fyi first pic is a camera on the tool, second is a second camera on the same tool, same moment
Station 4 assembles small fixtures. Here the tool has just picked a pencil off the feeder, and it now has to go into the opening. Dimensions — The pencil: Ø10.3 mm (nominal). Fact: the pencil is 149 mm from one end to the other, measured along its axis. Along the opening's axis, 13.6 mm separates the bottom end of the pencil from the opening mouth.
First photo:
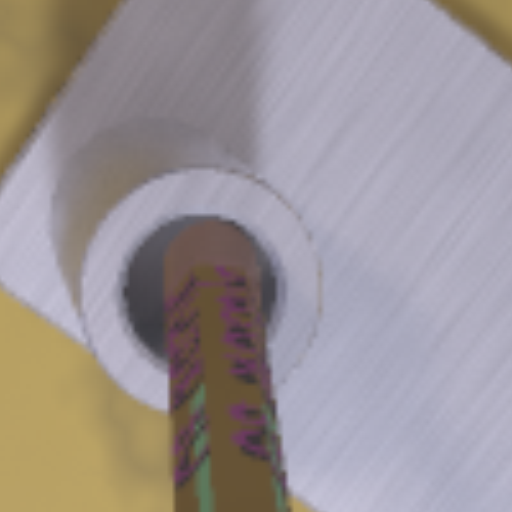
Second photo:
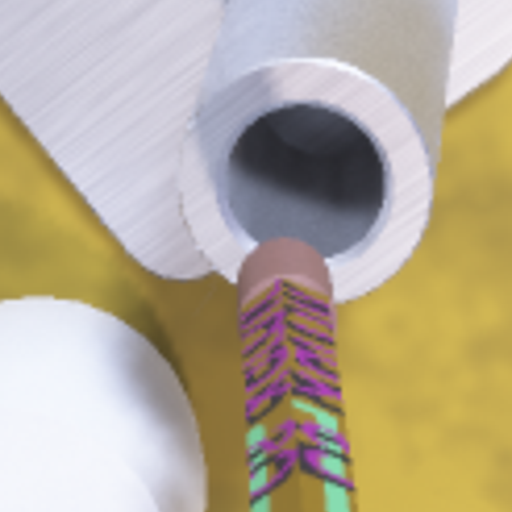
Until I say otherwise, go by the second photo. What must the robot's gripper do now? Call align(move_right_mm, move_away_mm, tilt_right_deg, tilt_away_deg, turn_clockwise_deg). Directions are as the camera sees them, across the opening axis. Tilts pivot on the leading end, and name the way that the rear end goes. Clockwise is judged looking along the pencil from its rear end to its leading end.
align(-0.1, -5.2, -5, 9, 0)
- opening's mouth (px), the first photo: (201, 294)
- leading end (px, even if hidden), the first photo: (210, 264)
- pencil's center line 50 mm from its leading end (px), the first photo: (225, 425)
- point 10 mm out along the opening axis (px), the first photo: (211, 307)
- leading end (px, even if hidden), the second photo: (283, 282)
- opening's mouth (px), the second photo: (304, 187)
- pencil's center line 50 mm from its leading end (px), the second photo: (299, 446)
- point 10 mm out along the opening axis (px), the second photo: (295, 224)
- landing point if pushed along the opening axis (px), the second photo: (295, 231)
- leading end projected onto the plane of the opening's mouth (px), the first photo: (197, 248)

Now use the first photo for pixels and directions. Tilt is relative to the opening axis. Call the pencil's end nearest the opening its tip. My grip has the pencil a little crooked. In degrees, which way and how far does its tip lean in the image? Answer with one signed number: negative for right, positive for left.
-5°
